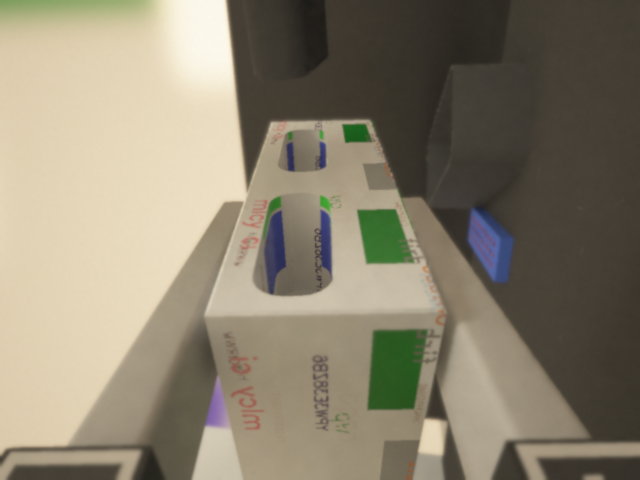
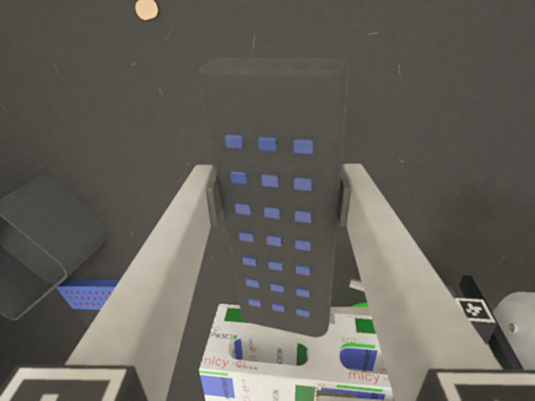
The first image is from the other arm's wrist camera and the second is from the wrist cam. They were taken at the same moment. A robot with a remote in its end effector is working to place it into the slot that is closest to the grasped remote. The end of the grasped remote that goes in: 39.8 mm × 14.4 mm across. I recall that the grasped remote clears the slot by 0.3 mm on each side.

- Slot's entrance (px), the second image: [269, 348]
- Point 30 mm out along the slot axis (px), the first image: [300, 47]
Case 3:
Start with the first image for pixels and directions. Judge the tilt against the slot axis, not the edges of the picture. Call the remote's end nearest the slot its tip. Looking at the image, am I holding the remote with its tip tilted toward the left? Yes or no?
No
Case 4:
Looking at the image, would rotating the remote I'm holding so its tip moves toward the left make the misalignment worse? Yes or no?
No
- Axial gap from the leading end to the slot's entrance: 25.5 mm
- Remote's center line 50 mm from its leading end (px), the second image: [280, 233]
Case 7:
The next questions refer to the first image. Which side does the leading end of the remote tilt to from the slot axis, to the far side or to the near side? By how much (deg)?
Near side, 2 degrees
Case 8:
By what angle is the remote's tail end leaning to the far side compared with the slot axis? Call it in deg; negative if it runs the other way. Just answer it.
+2
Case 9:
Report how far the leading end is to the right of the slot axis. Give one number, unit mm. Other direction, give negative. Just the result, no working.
-1.4
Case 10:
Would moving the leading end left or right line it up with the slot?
Right
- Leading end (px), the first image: [296, 68]
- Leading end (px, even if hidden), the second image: [284, 317]
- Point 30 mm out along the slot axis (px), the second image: [267, 307]
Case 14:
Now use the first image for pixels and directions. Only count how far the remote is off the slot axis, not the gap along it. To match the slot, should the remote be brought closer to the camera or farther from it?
Farther
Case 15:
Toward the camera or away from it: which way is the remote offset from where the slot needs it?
Toward
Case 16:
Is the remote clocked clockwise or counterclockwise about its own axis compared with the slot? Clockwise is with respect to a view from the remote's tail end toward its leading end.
Clockwise
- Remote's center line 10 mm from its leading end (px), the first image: [291, 28]
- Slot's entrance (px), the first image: [304, 147]
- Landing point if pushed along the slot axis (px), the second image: [284, 352]
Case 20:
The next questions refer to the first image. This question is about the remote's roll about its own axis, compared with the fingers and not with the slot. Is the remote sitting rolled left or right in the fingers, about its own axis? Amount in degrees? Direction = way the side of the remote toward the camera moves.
Left, 15 degrees
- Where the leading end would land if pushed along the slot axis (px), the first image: [300, 156]
